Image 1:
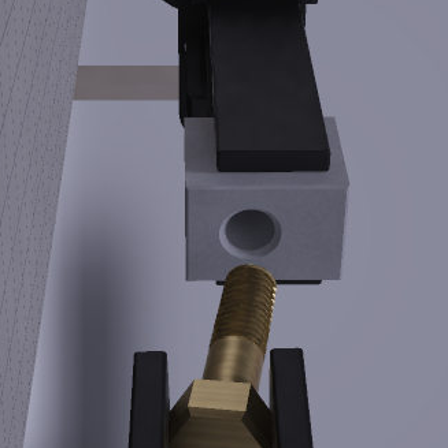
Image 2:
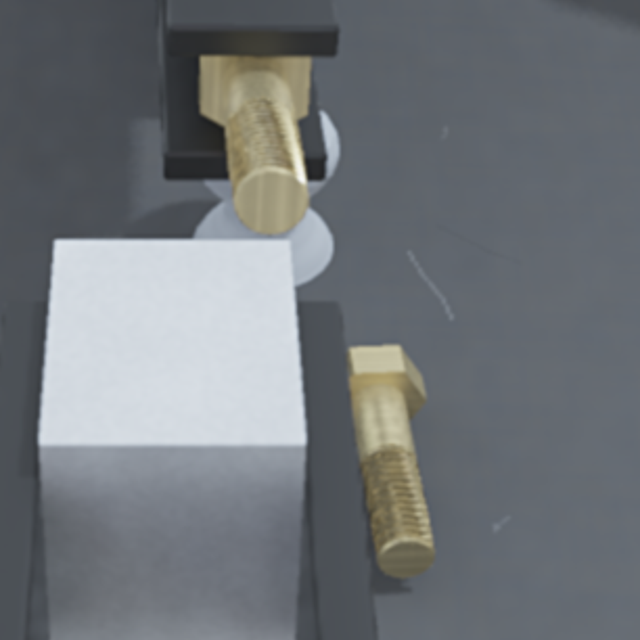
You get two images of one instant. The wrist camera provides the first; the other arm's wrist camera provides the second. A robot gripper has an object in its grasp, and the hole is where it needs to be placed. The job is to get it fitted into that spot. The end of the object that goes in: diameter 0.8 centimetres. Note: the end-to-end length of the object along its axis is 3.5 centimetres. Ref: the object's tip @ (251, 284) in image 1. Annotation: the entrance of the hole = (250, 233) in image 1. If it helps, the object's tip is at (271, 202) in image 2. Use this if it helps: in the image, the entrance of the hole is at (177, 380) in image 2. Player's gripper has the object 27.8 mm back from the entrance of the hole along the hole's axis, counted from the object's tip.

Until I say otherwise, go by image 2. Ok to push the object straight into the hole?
No. Swing the object's rear end 10 degrees to the near side, pivoting on its leading end. Shift the object 9.6 mm left and 2.0 mm to the near side. Then guide it straight in.
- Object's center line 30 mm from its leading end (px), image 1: (222, 422)
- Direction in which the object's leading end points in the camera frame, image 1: [0.15, -0.56, 0.81]
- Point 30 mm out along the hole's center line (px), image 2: (176, 177)
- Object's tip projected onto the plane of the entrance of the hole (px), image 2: (284, 393)
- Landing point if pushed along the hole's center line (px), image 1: (242, 186)
